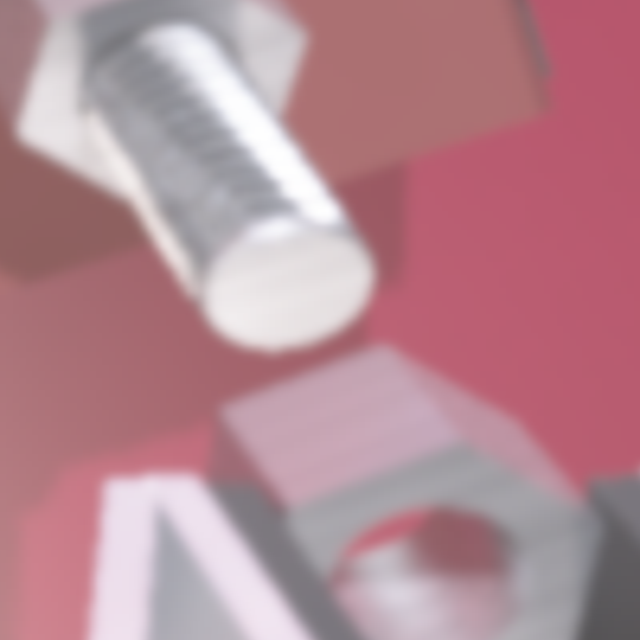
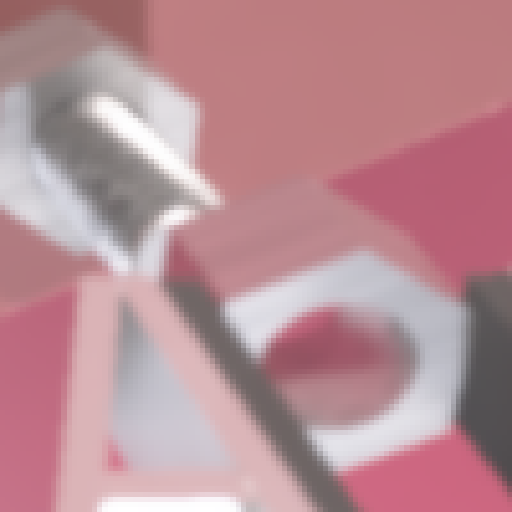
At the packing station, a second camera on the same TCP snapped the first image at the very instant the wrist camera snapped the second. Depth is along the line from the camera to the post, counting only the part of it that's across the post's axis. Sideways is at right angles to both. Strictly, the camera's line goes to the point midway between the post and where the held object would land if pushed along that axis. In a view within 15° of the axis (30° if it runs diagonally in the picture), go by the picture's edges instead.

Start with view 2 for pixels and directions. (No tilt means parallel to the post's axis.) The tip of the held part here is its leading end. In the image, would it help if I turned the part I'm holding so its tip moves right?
No

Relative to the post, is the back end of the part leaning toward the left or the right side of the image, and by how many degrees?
Toward the left side, 6 degrees
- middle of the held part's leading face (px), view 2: (273, 281)
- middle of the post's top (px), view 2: (198, 270)
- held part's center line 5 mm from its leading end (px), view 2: (319, 344)
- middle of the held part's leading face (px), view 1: (348, 480)
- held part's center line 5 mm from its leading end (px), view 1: (406, 558)
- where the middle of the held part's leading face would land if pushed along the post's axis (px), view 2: (204, 210)

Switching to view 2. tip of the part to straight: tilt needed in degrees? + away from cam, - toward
+6°

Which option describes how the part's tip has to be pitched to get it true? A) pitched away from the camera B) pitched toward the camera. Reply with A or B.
A

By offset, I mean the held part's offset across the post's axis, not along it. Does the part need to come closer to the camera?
No.

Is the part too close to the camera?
Yes.
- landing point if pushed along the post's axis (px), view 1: (269, 350)
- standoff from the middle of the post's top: 8 mm
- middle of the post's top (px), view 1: (288, 289)

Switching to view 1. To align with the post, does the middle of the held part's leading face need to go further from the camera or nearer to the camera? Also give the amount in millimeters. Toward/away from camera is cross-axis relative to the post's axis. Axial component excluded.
3 mm nearer

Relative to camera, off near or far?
Far
